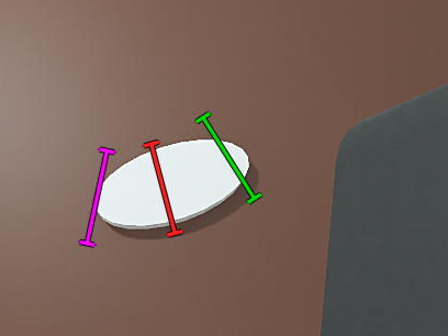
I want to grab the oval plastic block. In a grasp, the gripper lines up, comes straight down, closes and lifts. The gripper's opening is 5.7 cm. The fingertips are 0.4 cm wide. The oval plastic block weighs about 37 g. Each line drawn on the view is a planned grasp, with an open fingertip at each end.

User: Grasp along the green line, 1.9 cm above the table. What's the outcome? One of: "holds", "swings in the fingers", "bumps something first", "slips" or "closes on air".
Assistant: closes on air
